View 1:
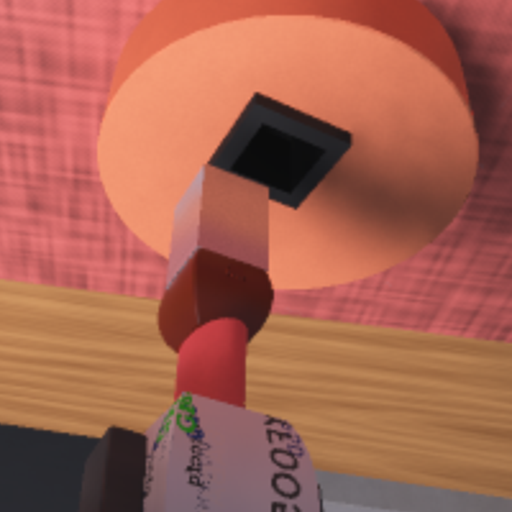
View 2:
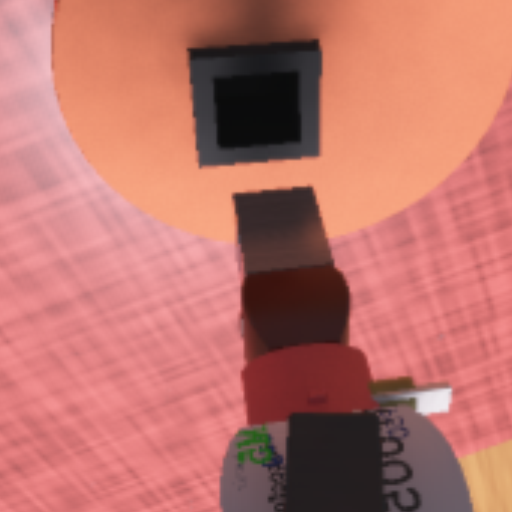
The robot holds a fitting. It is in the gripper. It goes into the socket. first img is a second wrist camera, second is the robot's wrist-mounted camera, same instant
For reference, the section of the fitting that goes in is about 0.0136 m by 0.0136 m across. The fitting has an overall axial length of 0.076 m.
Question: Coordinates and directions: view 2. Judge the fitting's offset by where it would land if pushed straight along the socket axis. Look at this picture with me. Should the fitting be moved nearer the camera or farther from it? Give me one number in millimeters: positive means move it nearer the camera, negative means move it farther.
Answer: +11.8 mm
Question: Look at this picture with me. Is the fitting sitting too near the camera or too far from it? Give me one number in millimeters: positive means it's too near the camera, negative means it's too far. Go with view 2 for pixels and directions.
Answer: -11.8 mm
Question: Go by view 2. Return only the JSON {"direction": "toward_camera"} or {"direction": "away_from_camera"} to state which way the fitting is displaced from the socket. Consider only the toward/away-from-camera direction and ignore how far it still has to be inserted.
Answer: {"direction": "away_from_camera"}
